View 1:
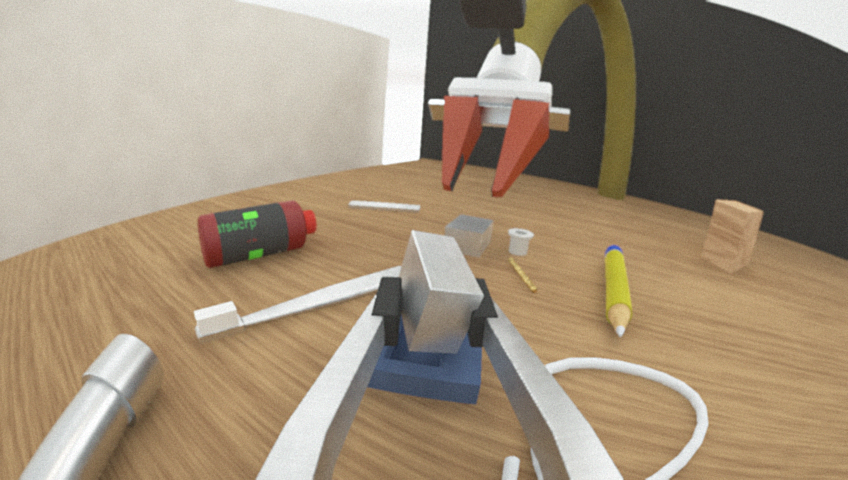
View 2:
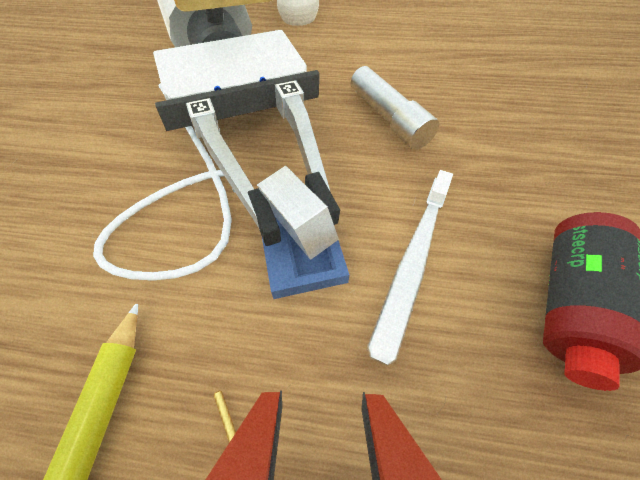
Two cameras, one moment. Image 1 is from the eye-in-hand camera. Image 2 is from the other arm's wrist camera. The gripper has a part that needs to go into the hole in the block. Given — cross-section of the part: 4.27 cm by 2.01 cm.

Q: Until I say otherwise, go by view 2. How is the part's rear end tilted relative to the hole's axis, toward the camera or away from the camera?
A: away

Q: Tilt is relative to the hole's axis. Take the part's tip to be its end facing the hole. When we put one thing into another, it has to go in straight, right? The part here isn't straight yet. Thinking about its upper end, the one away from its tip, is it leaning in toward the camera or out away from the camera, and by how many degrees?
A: Out away from the camera, 2.4 degrees.

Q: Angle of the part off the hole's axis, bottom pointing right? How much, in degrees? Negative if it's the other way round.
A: 13.2

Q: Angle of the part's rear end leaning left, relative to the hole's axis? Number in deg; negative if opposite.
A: 13.2

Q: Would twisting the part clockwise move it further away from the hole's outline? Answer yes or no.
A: No

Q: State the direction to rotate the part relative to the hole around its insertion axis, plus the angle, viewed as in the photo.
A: clockwise, 20.9°

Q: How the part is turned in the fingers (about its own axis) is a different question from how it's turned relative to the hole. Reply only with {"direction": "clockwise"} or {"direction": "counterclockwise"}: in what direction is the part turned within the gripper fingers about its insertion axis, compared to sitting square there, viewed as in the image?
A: {"direction": "counterclockwise"}

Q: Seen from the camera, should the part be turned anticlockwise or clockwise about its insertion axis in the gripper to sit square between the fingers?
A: Clockwise

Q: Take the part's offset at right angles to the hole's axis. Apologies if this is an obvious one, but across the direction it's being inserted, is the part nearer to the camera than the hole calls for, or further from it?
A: further

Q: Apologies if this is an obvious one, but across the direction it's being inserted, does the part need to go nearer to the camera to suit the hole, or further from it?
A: nearer
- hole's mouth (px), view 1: [422, 330]
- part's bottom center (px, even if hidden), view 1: [423, 317]
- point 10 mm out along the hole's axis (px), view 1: [424, 312]
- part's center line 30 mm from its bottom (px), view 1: [443, 261]
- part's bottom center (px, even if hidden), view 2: [305, 227]
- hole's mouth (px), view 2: [307, 240]
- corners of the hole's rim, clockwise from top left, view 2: [284, 216], [315, 210], [332, 266], [297, 274]
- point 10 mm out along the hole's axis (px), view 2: [306, 231]
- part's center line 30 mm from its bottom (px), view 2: [290, 195]
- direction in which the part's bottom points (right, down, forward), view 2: [0.25, 0.55, 0.80]
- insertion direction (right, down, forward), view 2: [0.03, 0.55, 0.84]
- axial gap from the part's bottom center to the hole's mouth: 9.3 mm
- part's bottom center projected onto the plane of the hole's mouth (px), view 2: [306, 236]
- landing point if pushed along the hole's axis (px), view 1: [422, 334]
